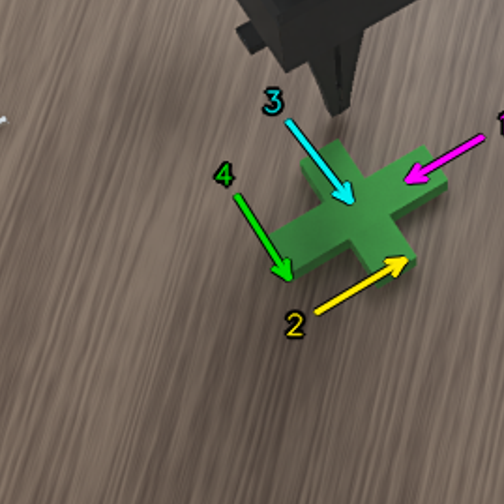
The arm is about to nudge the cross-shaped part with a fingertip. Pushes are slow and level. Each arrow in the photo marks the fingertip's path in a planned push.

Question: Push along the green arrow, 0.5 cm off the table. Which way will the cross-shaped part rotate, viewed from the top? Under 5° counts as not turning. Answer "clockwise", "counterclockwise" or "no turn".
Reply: counterclockwise
